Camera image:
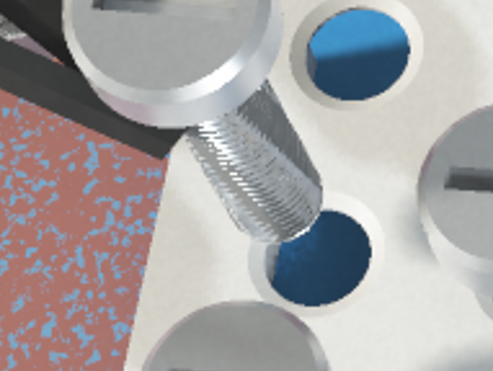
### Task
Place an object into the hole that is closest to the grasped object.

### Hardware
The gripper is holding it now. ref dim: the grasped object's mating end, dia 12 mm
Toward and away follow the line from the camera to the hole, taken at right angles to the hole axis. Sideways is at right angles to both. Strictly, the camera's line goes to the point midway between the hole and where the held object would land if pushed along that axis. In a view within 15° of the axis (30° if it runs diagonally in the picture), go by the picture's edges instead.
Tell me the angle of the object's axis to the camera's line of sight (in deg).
22°
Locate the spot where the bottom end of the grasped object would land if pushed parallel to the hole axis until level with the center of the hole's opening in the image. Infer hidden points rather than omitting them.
(297, 242)
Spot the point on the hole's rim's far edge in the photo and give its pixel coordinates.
(296, 210)
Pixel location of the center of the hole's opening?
(316, 253)
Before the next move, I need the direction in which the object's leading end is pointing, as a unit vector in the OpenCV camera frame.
[0.07, 0.39, 0.92]
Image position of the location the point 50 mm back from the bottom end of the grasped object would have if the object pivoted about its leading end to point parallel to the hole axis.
(188, 7)
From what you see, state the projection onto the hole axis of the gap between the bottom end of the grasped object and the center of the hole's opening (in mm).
12.6 mm
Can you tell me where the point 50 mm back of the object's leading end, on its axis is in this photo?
(193, 53)
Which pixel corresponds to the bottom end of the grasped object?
(277, 199)
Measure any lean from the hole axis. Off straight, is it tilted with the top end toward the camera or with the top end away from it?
Top toward
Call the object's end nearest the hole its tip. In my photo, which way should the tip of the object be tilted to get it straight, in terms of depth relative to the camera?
Toward the camera
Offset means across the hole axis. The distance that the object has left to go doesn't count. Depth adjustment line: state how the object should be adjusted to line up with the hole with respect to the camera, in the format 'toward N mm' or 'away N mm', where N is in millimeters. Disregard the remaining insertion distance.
toward 2.5 mm
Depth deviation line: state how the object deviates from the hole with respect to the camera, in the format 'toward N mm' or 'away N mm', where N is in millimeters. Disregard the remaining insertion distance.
away 2.5 mm
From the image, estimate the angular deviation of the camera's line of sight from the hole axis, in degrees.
27°
